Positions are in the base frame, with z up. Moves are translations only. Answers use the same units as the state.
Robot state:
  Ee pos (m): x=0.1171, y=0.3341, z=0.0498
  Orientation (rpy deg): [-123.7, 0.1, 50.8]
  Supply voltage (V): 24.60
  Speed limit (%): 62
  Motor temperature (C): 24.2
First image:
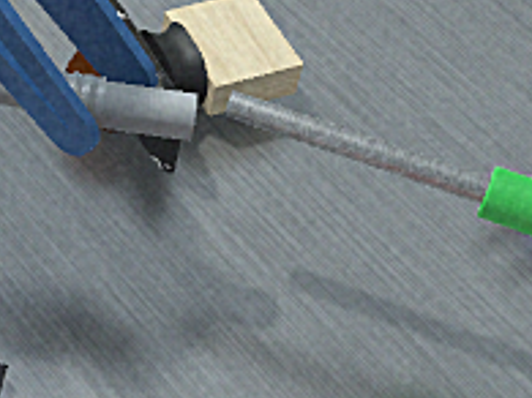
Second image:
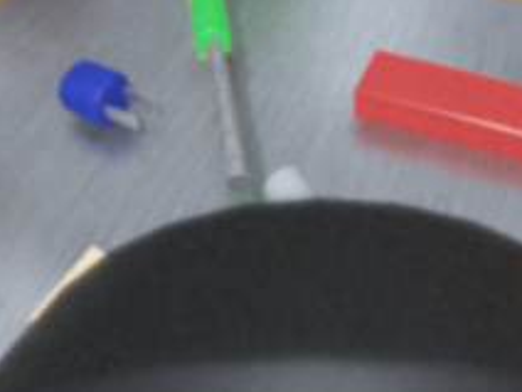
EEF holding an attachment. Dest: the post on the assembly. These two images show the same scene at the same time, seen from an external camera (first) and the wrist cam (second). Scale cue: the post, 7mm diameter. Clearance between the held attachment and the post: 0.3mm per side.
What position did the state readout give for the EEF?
x=0.1171, y=0.3341, z=0.0498
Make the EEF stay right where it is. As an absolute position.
x=0.1171, y=0.3341, z=0.0498
